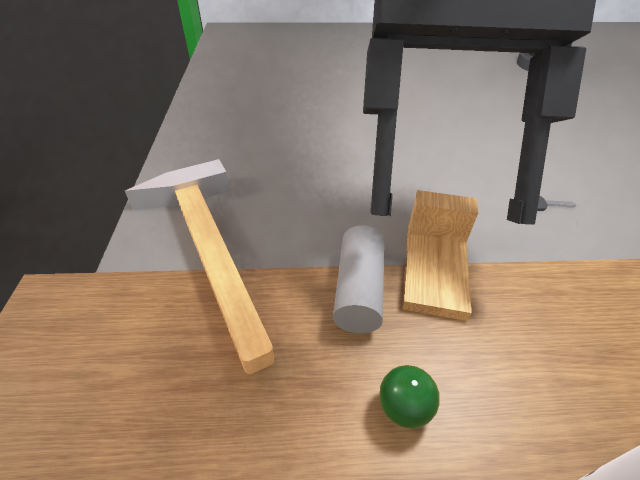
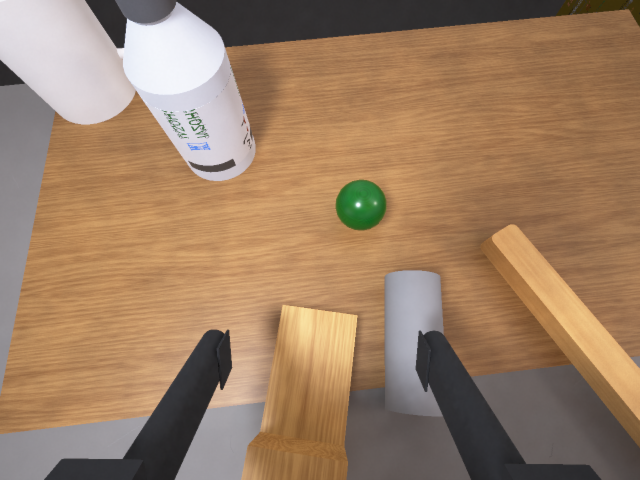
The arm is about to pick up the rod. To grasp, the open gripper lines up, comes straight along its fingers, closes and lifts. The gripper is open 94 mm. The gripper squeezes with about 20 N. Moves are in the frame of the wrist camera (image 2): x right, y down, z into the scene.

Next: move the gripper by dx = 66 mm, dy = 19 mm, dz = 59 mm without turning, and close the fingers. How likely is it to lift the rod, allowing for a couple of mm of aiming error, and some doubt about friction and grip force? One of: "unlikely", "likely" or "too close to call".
likely

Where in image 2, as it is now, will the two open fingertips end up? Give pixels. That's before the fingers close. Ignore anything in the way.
(350, 348) and (489, 349)

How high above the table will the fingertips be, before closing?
24 mm
